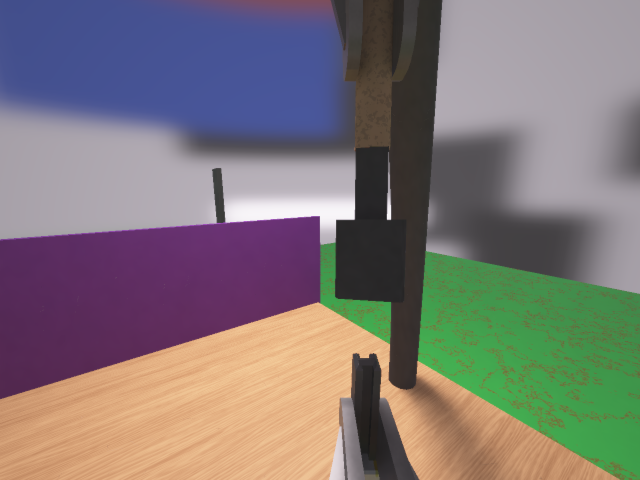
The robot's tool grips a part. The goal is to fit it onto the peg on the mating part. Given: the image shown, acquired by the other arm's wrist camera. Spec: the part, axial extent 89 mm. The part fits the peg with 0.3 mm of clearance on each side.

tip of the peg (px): x=366, y=358
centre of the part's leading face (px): x=369, y=292
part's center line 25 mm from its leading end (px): x=370, y=211
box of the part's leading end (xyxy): [334, 284, 404, 303]
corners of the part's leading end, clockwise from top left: x=342, y=284, x=398, y=287, x=404, y=303, x=334, y=298
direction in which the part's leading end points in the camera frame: [-0.01, 1.00, 0.06]
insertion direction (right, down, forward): [0.00, 0.97, 0.24]
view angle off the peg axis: 53 deg
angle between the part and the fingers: 1 deg
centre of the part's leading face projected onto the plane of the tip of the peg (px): x=366, y=339
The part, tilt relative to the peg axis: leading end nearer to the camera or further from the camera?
nearer
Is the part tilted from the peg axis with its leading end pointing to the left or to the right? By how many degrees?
right, 2 deg
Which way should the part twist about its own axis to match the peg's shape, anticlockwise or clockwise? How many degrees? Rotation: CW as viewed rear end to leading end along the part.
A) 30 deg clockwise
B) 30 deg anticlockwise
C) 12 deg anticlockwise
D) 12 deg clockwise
C
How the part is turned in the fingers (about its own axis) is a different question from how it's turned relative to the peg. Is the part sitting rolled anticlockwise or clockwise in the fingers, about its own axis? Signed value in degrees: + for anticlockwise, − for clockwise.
-12
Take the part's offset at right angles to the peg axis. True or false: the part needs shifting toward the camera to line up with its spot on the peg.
True
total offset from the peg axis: 9.8 mm
